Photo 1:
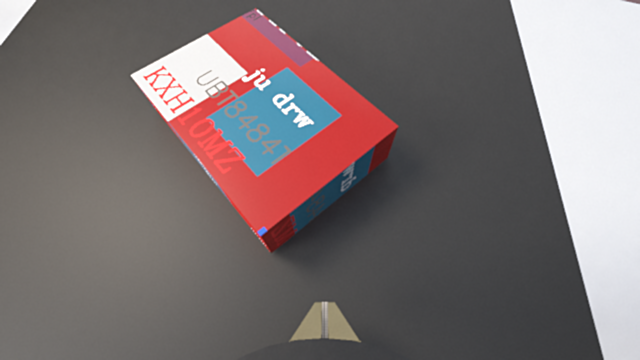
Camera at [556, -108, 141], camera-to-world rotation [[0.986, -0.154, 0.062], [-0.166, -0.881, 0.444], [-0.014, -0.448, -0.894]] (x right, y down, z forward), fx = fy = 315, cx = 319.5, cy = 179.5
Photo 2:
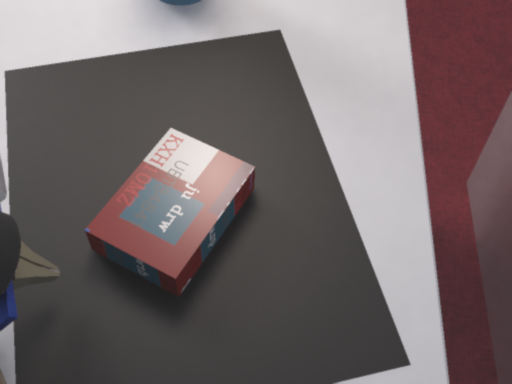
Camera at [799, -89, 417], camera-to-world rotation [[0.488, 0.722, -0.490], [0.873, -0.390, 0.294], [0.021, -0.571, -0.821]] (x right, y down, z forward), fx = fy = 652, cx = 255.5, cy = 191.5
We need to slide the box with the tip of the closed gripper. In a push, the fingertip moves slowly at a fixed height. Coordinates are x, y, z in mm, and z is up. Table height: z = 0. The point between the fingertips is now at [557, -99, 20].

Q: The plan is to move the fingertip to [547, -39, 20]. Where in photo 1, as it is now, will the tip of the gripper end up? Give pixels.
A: [278, 167]

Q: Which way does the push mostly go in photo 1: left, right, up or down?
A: up

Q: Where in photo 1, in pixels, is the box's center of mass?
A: [262, 117]

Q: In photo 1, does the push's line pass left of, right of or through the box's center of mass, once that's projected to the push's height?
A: Through it

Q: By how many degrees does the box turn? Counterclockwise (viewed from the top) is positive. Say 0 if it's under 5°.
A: 0
